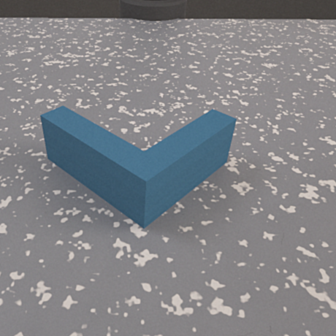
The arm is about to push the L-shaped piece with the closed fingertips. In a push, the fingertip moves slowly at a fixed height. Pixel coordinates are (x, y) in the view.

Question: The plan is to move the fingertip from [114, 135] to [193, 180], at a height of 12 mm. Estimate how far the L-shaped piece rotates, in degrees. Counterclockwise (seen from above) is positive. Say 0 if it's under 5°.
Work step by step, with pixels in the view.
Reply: In the view, it goes mostly right.
The center of mass is at [138, 159]. Projected to the push's height, it's at [138, 165].
The push's line passes above the center of mass.
Pushing right, above the center of mass, turns it clockwise.
Answer: -11
